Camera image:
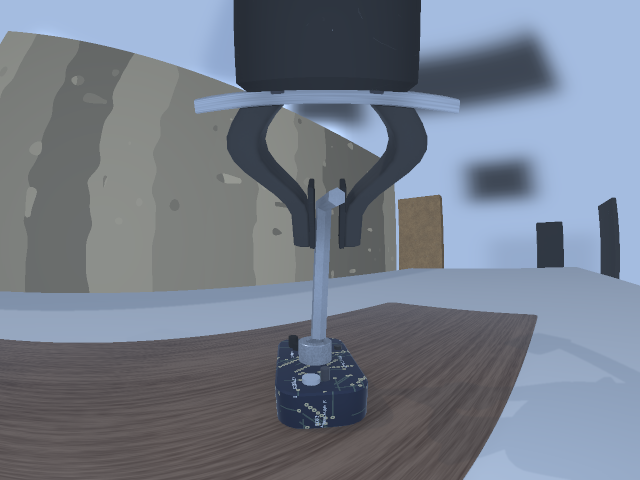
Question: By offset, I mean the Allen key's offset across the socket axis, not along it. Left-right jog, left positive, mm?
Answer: 1.7 mm

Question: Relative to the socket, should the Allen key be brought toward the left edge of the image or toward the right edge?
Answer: It should be brought toward the left edge.

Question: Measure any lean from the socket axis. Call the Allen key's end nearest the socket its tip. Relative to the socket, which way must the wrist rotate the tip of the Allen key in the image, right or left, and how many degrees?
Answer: Right, 2.4 degrees
